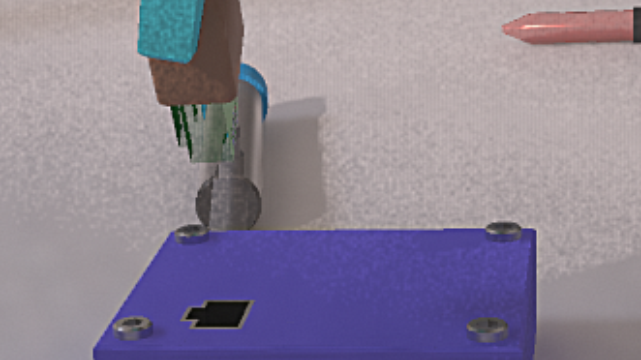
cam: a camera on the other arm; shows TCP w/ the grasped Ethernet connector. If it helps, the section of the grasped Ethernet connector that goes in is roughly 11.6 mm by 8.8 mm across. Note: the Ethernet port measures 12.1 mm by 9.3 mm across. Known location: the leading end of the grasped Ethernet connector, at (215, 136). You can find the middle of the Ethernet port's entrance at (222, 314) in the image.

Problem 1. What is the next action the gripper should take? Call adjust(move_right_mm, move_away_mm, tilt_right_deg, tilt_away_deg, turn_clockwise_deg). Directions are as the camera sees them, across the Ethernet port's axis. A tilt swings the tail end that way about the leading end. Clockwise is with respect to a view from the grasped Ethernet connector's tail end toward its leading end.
adjust(-0.8, 1.6, 5, 30, 3)

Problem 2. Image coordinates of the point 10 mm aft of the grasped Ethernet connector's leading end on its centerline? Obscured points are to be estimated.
(206, 90)

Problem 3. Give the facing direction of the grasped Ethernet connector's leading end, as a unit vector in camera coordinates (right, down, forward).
[0.17, 0.60, 0.78]

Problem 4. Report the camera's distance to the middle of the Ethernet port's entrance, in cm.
31.1 cm

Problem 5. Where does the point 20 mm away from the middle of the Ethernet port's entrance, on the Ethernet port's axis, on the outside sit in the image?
(214, 196)

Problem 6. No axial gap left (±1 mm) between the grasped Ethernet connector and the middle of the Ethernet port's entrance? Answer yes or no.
no

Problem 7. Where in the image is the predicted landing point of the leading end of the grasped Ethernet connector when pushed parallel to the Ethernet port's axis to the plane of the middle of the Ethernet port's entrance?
(227, 317)
